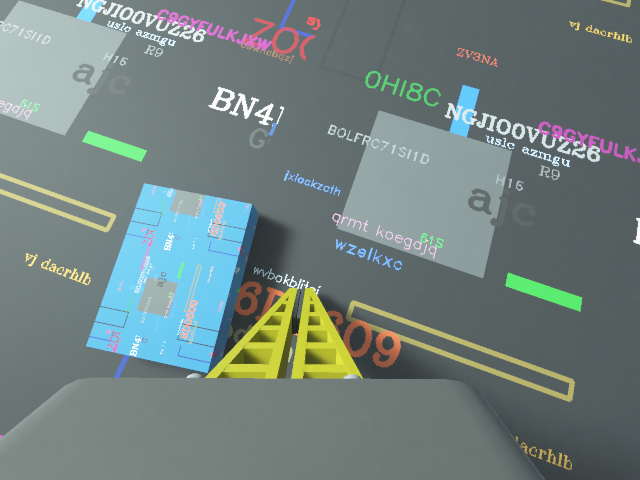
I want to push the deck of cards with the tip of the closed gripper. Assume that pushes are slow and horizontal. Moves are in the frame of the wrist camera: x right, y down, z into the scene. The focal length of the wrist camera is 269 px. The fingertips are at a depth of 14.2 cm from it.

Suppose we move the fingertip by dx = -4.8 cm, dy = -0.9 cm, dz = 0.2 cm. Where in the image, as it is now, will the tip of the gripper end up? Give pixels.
(212, 278)

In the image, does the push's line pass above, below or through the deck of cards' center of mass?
Through it

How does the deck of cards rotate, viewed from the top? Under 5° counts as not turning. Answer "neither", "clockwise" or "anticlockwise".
neither

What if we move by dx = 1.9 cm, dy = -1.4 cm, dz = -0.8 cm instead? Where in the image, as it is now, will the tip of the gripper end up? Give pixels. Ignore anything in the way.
(338, 271)

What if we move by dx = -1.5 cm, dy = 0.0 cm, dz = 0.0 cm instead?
(272, 295)
